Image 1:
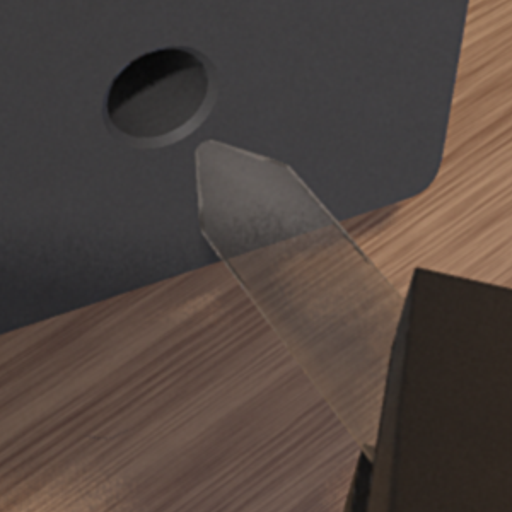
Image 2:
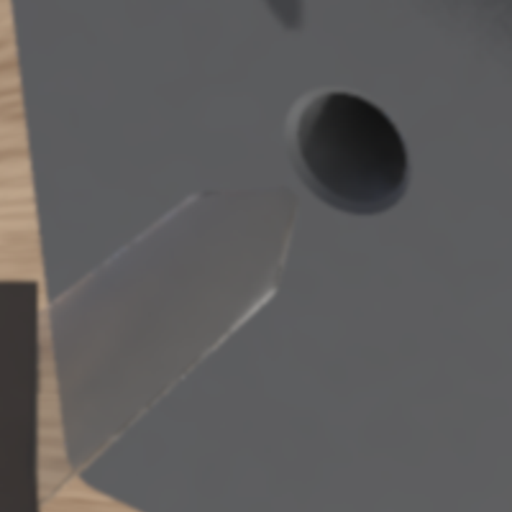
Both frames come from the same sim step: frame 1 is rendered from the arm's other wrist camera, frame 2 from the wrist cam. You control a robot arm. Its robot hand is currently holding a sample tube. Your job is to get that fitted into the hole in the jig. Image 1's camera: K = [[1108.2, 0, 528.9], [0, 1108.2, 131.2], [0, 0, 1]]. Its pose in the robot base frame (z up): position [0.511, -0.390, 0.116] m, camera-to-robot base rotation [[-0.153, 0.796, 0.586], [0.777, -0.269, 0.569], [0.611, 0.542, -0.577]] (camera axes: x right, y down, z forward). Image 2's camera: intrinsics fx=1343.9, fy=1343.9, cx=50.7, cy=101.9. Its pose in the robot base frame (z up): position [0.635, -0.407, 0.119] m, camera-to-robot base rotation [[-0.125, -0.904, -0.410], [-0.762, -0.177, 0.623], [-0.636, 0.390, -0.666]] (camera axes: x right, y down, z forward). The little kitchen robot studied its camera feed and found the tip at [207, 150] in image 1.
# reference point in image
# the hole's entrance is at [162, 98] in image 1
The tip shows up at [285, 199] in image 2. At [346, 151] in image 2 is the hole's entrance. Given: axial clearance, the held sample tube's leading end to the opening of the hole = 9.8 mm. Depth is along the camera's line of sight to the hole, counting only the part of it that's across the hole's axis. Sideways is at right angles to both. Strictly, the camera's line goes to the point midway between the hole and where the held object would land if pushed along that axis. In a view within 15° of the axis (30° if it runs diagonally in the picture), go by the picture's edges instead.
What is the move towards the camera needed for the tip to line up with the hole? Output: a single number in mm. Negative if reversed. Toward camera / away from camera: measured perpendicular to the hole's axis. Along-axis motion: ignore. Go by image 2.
0.1
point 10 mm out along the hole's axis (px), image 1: [205, 152]
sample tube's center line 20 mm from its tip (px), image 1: [309, 278]
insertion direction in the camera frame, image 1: [-0.61, -0.54, 0.58]
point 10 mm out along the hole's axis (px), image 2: [286, 201]
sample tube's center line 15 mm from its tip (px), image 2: [181, 286]
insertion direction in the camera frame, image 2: [0.64, -0.39, 0.67]
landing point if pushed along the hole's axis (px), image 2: [343, 150]
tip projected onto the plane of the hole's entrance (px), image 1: [164, 98]
